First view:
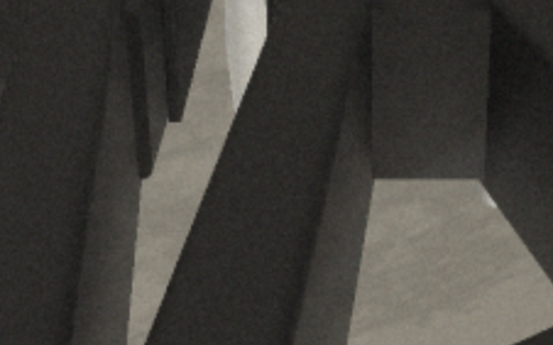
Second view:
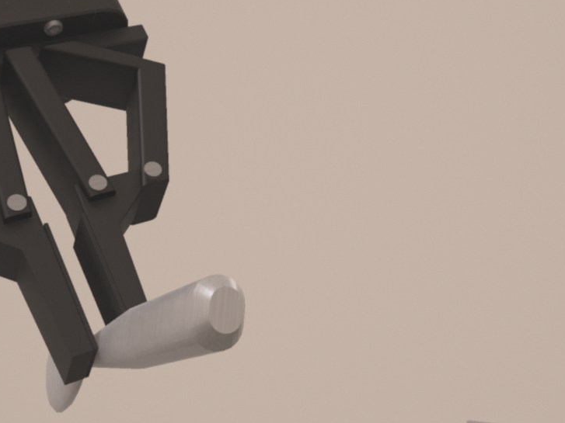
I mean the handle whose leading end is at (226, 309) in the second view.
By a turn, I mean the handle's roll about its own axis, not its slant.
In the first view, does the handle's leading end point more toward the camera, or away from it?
away
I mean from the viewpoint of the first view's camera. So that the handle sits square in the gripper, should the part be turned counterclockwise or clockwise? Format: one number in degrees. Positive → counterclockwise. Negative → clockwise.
-24
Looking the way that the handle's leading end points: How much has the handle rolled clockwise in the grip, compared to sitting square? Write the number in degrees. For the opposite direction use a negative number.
-24
